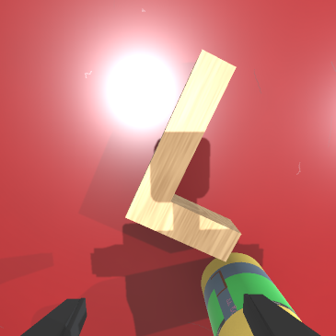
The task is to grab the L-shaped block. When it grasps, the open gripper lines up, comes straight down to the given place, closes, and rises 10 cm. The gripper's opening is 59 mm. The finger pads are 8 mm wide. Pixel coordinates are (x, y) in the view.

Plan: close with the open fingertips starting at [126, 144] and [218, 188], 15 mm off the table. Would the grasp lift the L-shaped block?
Yes
